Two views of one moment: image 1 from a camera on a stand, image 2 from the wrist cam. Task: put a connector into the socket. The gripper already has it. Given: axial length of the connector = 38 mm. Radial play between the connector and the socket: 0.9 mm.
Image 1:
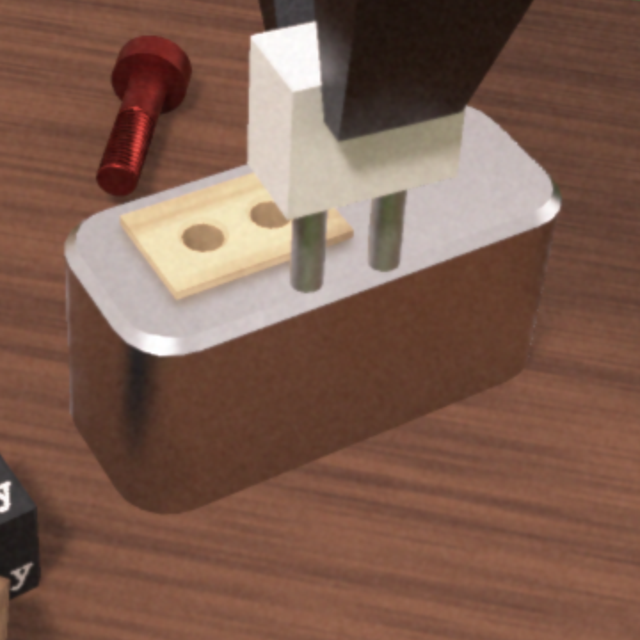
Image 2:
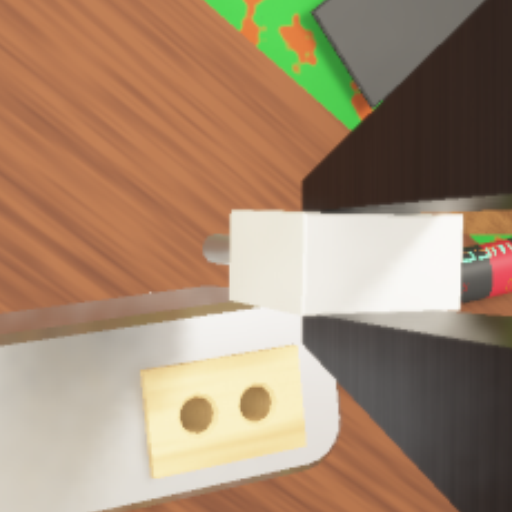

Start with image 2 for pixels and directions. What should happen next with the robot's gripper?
Swing the connector's tail end 3 degrees toward the top of the picture, pivoting on its tip. Turn it 6 degrees counterclockwise, as seen from its tail end. Move the connector 28.0 mm toward the bottom of the picture and 9.0 mm to the far side. Then guide it straight in.
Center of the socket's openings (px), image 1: (237, 222)
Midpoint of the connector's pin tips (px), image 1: (345, 271)
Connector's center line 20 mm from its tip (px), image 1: (353, 157)
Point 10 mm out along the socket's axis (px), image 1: (239, 173)
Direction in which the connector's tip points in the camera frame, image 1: [-0.05, 0.77, 0.64]
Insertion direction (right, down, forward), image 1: [-0.08, 0.74, 0.67]
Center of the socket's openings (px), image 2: (228, 410)
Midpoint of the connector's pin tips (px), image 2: (247, 248)
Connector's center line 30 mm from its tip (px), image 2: (350, 259)
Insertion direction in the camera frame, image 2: [-0.40, 0.00, 0.92]
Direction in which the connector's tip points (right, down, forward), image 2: [-0.40, -0.05, 0.91]
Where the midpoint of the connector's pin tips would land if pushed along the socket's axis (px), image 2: (210, 248)
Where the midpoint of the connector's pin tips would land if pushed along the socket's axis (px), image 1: (337, 342)
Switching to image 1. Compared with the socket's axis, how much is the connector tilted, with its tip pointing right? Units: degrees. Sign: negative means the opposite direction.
1
